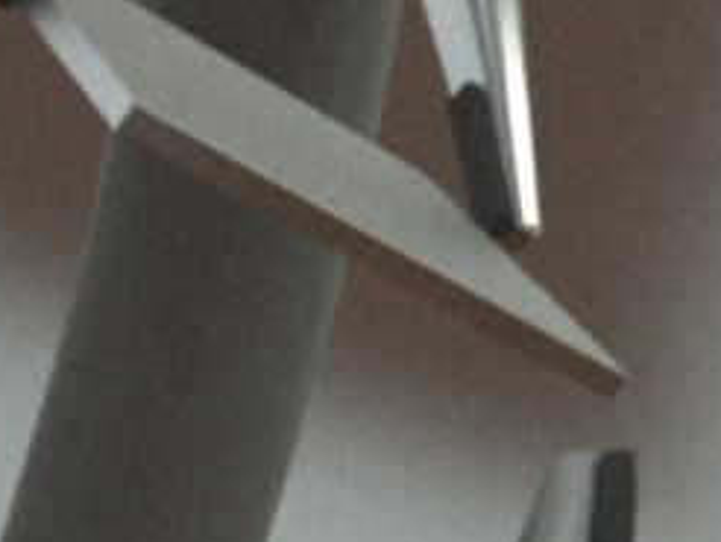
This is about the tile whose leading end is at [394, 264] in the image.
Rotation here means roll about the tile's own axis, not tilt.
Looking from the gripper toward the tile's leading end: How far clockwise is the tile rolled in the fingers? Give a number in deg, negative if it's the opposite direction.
-3
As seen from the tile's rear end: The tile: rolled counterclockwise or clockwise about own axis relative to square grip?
Counterclockwise
